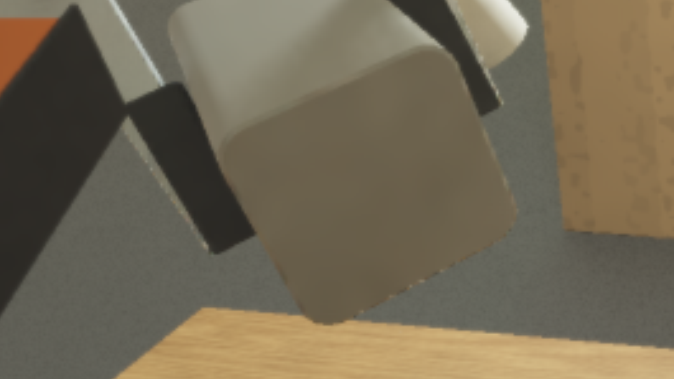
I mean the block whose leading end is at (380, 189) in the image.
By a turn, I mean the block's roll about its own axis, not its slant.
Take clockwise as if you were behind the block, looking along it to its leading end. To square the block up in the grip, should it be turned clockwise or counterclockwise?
clockwise
